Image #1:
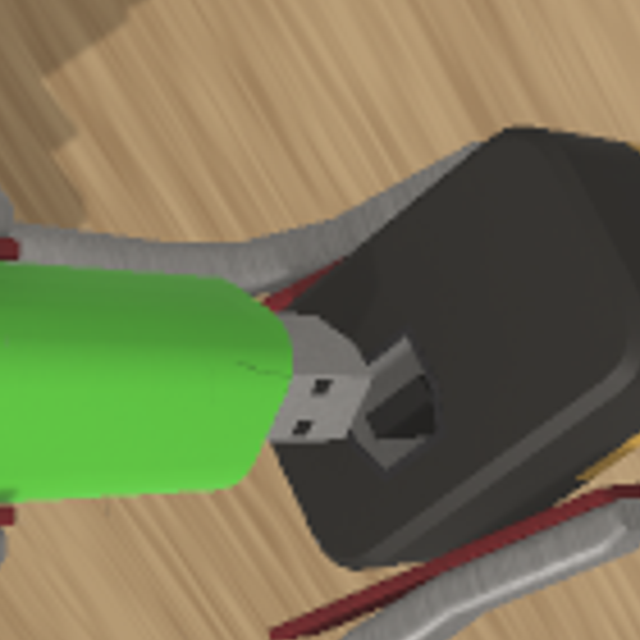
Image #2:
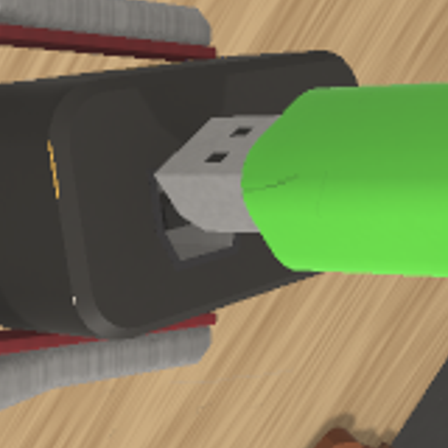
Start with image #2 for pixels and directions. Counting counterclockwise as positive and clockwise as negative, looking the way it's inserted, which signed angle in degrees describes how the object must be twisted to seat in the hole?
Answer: -29°

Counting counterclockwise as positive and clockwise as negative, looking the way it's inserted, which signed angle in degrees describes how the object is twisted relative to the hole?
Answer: 29°

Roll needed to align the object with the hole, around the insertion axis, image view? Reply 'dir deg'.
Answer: cw 29

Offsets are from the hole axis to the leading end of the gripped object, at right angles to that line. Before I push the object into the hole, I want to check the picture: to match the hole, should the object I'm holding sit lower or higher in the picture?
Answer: lower

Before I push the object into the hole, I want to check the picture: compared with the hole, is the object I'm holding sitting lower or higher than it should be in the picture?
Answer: higher

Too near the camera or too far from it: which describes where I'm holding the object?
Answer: Too near the camera.

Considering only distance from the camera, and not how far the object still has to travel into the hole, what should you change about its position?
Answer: Move it farther from the camera

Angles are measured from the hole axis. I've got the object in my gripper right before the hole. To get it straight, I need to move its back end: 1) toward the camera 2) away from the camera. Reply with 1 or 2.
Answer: 1
